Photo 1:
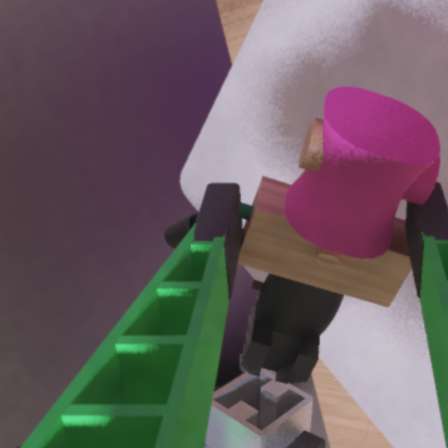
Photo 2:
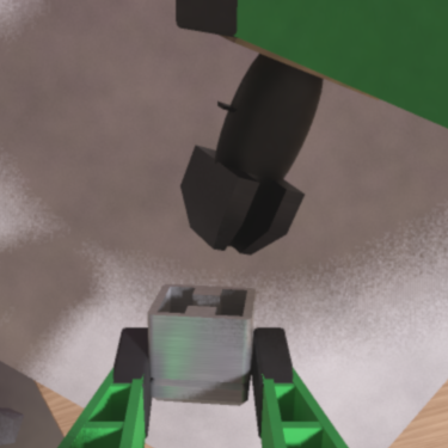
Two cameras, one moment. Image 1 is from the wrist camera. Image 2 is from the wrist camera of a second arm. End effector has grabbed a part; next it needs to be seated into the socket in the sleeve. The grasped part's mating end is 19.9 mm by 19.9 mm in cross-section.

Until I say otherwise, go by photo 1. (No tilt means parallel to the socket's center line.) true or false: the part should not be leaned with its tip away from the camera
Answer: true

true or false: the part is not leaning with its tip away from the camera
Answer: false

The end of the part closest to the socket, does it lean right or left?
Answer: It leans left.

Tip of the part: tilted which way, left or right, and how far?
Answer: 14° to the left

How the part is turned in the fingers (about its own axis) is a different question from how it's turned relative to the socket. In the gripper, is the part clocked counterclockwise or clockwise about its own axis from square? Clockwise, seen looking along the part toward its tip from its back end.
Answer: clockwise

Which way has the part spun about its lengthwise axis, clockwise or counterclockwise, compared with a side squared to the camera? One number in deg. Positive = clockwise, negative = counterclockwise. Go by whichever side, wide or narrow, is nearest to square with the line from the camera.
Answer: -14

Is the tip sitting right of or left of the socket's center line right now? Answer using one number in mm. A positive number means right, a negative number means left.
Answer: 2.5

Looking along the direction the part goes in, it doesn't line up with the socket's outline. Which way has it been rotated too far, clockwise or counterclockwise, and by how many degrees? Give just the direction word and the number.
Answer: counterclockwise 38

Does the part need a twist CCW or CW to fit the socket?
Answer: It needs a 38° twist CW.

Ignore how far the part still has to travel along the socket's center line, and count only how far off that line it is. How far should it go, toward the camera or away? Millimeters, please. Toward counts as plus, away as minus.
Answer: -2.9 mm

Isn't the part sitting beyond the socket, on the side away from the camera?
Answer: No
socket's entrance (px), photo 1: [259, 398]
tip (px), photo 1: [269, 363]
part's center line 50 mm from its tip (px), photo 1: [324, 248]
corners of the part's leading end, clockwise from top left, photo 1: [253, 344], [289, 354], [285, 383], [248, 374]
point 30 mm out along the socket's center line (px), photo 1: [264, 318]
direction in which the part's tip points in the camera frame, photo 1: [-0.33, 0.74, 0.59]
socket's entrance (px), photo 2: [204, 300]
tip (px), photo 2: [220, 241]
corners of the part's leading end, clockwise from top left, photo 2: [190, 227], [226, 234], [250, 255], [213, 249]
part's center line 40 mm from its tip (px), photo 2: [288, 77]
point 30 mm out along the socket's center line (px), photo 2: [206, 180]
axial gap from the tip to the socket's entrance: 15.6 mm
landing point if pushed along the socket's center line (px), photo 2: [218, 302]
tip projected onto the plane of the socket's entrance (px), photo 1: [266, 405]

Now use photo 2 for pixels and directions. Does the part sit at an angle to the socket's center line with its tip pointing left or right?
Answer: left
